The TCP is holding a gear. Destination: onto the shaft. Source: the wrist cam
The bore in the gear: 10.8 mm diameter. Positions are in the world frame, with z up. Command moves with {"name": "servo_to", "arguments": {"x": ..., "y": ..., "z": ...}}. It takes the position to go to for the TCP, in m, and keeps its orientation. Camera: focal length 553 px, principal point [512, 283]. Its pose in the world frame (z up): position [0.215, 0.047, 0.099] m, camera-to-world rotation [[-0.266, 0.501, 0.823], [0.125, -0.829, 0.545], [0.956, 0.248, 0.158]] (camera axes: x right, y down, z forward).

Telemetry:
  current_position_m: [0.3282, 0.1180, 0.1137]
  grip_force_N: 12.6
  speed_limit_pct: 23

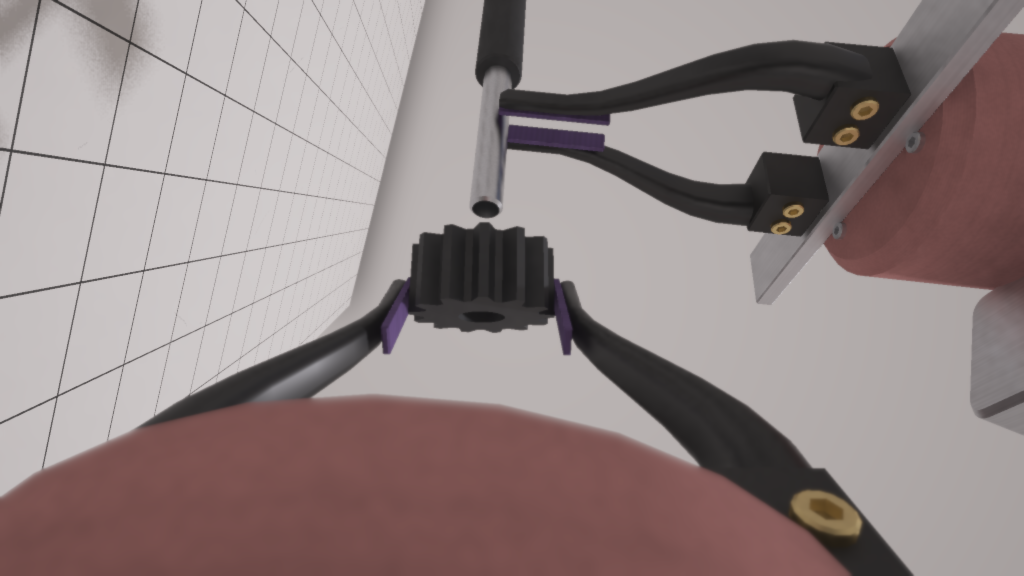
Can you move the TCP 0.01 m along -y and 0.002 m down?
{"name": "servo_to", "arguments": {"x": 0.3282, "y": 0.1080, "z": 0.1117}}
